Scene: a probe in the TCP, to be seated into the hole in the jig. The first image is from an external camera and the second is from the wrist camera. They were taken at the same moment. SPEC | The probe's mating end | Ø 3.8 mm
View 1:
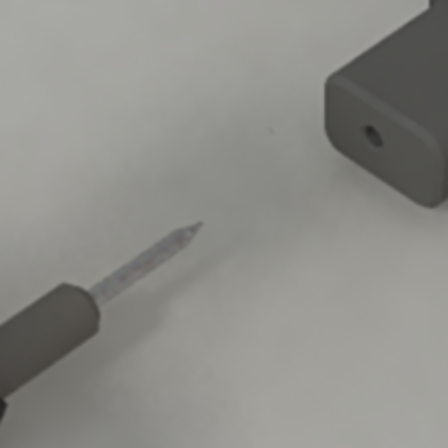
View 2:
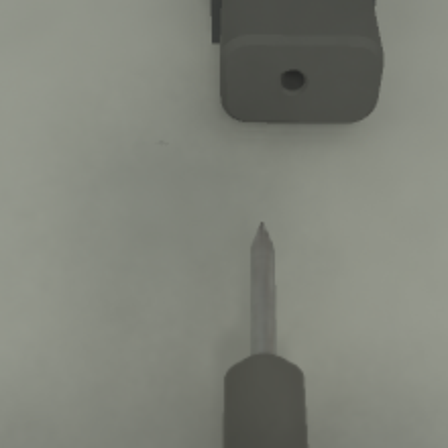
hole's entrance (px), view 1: (371, 138)
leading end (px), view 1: (202, 223)
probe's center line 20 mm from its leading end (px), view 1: (122, 278)
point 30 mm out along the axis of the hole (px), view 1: (261, 216)
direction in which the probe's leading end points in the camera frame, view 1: [0.70, -0.57, 0.43]
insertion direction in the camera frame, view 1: [0.70, -0.58, 0.43]
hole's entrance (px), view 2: (292, 82)
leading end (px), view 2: (261, 223)
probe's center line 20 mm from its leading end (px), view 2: (263, 320)
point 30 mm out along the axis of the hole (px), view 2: (299, 186)
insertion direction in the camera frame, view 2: [-0.02, -0.79, 0.61]
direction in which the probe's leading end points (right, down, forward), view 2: [-0.01, -0.79, 0.62]
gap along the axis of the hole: 39.1 mm
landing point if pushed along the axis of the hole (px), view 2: (259, 81)
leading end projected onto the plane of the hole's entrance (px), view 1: (347, 121)
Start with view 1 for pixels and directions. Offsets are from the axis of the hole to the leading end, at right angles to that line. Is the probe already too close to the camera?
No
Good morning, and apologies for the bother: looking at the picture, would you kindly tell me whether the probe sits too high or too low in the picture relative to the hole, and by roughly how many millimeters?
Too high, by 5.4 mm
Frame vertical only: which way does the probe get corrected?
Toward the bottom
